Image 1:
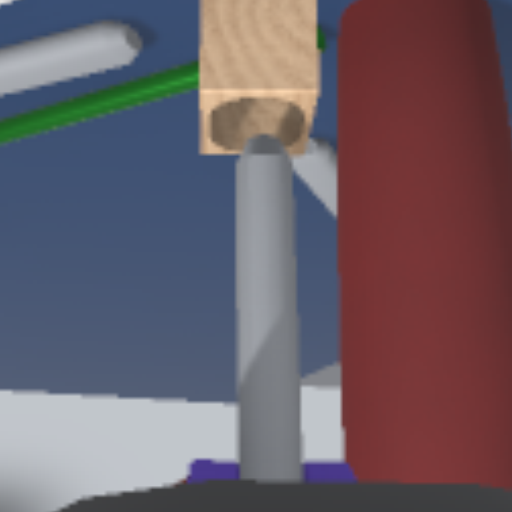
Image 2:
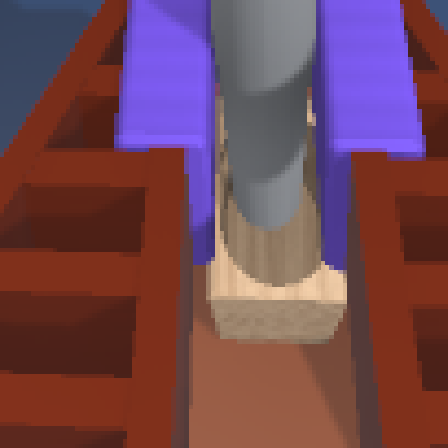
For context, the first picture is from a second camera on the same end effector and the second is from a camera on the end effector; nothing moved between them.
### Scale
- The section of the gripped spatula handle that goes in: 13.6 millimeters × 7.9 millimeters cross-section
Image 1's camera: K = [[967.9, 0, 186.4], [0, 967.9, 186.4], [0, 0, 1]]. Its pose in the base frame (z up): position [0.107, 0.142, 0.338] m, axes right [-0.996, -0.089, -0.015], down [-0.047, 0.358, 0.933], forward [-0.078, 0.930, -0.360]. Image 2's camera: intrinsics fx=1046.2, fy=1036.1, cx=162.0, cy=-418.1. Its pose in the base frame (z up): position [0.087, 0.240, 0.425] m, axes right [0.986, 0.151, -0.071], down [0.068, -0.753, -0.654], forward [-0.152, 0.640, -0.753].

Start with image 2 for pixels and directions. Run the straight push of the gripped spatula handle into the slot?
Yes. It's lined up and straight, so push it straight in.
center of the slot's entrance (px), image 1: (256, 126)
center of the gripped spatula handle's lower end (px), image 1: (262, 146)
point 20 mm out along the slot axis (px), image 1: (257, 260)
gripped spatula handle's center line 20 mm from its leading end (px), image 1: (265, 280)
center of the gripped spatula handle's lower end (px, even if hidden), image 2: (266, 170)
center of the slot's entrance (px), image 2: (275, 192)
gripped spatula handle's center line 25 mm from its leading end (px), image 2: (265, 115)
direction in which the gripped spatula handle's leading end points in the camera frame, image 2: [0.08, 0.66, 0.75]
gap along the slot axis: 2.2 mm
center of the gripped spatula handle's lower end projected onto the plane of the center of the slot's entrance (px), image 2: (266, 175)
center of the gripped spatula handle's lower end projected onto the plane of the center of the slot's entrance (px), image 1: (262, 132)
